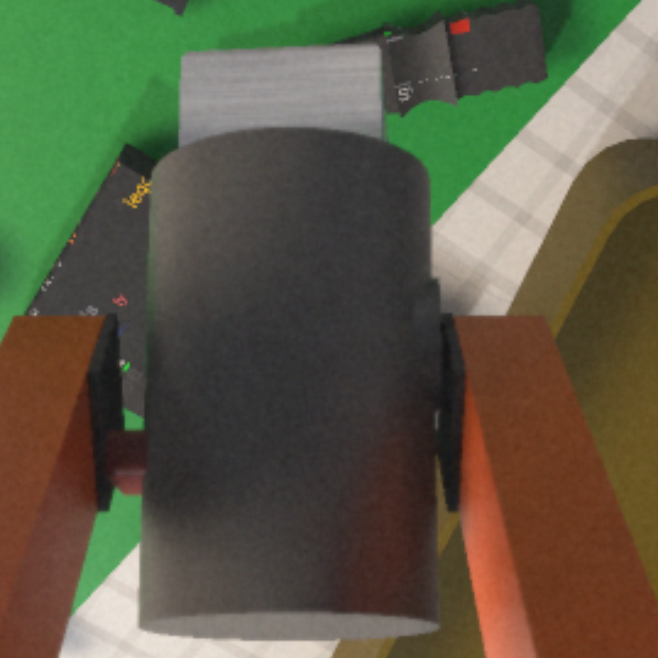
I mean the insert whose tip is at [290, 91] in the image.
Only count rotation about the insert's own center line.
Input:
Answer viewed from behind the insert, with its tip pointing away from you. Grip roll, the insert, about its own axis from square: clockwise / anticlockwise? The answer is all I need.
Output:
anticlockwise

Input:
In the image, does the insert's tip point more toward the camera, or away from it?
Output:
away

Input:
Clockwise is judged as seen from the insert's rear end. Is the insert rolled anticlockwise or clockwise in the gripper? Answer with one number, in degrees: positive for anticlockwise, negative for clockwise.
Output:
5
